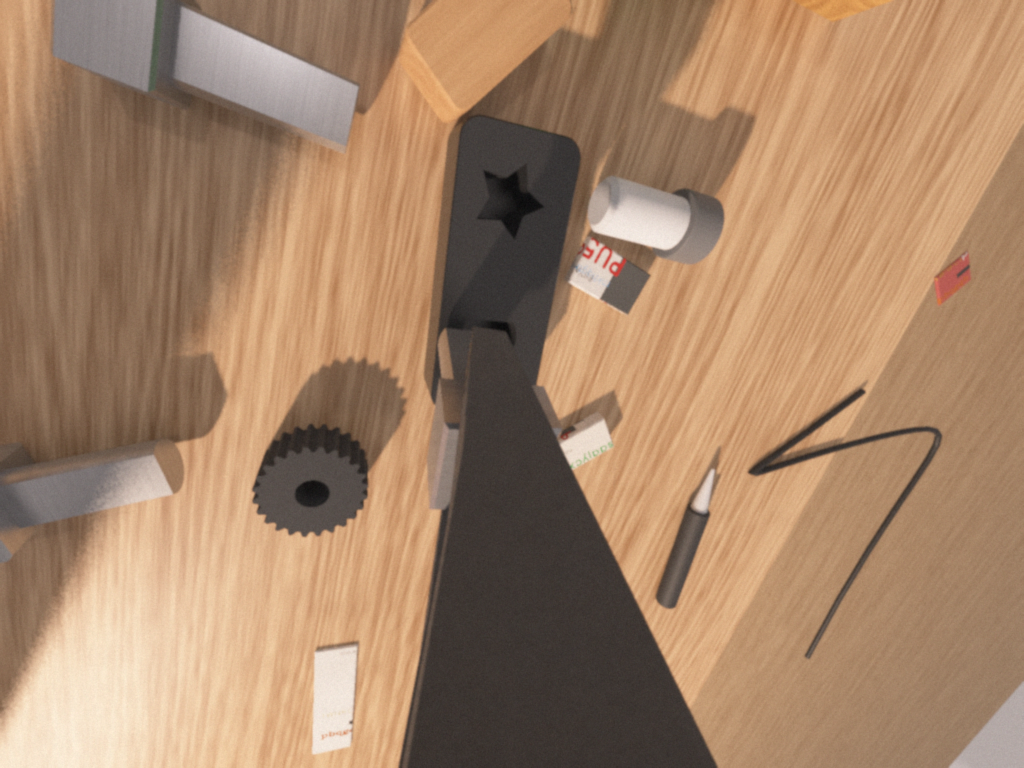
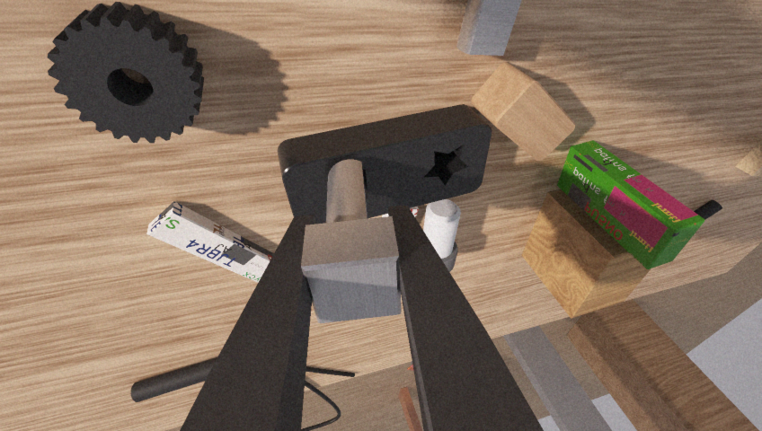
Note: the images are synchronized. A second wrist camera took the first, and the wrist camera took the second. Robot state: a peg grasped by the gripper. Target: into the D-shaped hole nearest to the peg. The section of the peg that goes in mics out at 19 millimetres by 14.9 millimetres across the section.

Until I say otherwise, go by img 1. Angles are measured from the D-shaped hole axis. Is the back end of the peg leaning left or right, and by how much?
Left, 6°

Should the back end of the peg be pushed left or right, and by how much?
Right, 6°

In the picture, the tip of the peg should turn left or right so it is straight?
left

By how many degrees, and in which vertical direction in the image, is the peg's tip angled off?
11° up

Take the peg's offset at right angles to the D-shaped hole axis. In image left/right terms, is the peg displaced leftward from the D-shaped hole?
Yes
